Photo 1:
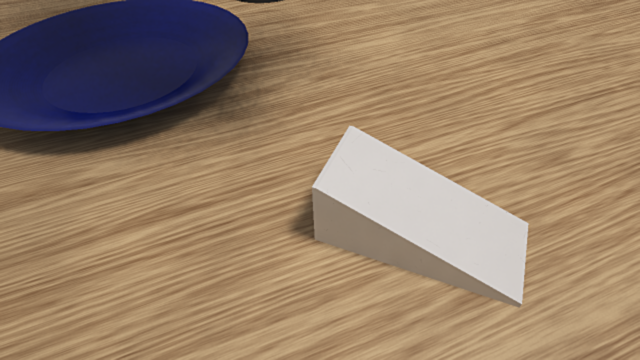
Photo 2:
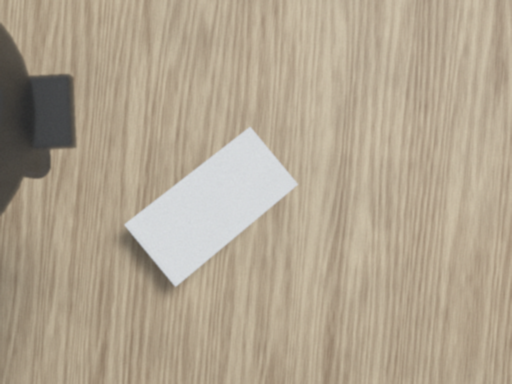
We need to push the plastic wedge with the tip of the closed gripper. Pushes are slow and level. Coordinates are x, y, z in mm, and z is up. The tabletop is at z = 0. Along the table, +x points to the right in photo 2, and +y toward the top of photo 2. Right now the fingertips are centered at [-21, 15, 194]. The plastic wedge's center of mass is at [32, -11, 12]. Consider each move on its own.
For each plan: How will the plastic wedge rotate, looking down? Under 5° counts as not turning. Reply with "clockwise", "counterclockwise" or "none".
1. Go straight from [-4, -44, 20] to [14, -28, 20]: none
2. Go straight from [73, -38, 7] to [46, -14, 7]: counterclockwise
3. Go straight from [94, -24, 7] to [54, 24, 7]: counterclockwise
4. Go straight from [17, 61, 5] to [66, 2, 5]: clockwise
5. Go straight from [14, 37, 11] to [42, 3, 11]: clockwise
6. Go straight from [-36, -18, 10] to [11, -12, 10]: none
